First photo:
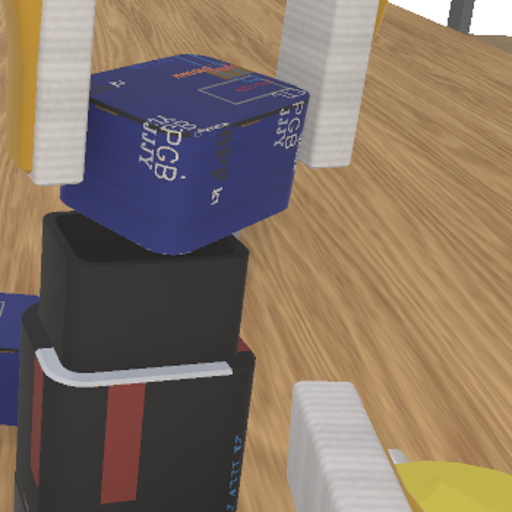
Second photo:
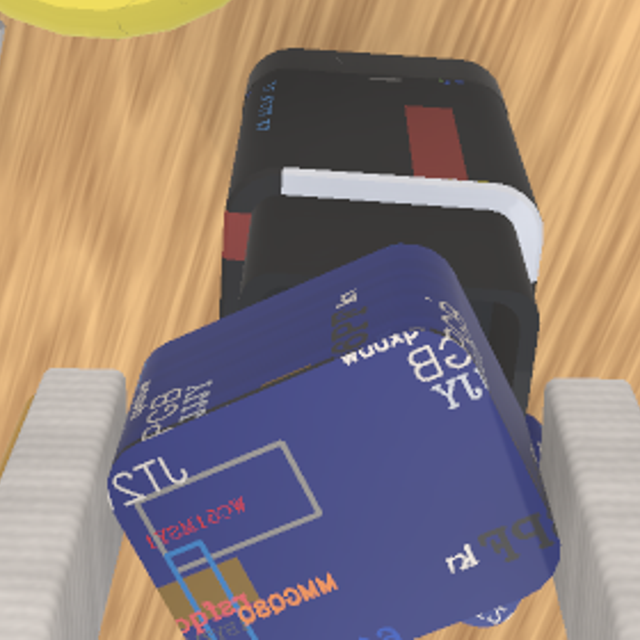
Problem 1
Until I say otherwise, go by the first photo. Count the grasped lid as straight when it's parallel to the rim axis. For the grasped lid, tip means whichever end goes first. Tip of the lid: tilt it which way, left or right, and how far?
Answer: 2.4° to the right

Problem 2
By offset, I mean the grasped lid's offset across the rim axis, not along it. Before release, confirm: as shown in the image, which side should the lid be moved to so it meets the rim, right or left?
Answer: Left

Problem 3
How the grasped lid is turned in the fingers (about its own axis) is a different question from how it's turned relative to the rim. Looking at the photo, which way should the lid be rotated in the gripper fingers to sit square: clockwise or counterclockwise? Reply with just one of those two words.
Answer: clockwise

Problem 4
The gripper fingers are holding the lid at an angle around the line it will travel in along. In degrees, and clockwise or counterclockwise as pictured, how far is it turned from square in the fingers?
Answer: 25.9 degrees, counterclockwise

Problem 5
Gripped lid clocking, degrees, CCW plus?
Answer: +25.9°

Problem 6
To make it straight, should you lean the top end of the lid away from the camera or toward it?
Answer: away

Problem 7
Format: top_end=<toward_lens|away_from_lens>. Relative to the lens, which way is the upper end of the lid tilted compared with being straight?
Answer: top_end=toward_lens

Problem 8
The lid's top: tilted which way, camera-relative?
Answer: Toward the camera.

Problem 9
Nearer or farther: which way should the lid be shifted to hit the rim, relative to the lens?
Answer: Nearer

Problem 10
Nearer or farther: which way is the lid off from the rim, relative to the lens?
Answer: Farther

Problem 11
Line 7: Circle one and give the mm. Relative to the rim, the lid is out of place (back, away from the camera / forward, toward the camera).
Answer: Back, away from the camera, 1 mm

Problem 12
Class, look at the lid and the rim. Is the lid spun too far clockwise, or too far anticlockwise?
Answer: anticlockwise
